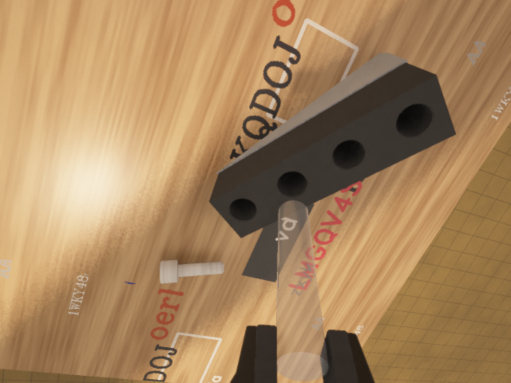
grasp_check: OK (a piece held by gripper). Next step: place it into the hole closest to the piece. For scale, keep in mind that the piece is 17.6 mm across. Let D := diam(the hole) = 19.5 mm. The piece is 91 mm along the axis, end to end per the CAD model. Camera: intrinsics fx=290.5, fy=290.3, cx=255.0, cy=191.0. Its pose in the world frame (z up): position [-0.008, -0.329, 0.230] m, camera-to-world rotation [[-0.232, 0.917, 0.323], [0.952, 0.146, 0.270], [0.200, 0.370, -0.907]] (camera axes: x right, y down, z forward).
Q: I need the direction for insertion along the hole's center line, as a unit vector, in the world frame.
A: [-0.22, 0.20, -0.95]
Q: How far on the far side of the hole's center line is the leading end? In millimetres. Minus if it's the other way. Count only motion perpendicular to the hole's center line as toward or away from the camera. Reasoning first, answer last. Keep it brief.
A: Leading end at (293, 211), hole at (292, 184)
Gap along the axis ≈ 23.7 mm
Pushed straight in, it lands at (291, 191)
Its miss has a component of 6.2 px to the far side
Scale that way ≈ 1.28 px/mm
Offset = 6.2 / 1.28 = 4.8 mm
Final answer: 4.8
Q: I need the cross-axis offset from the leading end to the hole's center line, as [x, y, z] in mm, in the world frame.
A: [-4.8, -0.9, 0.9]
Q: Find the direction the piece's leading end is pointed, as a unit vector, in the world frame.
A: [-0.21, 0.23, -0.95]
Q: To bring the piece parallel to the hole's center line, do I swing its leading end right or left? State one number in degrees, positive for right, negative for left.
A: -1
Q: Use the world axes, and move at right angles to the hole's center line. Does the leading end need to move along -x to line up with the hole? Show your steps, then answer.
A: Move right ≈ 1.2 mm, along [-0.36, 0.89, 0.27]
Move to the far side ≈ -4.9 mm, along [0.91, 0.41, -0.13]
x: 1.2 × -0.36 + -4.9 × 0.91 = -4.9 mm
Final answer: Yes
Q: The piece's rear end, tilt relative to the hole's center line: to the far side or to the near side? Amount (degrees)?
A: 1 deg to the near side
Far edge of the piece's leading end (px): (294, 222)
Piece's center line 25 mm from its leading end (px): (294, 238)
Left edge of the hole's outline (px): (277, 186)
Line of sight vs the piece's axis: 35 deg
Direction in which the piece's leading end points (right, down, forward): [0.08, -0.51, 0.86]
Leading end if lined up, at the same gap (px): (294, 205)
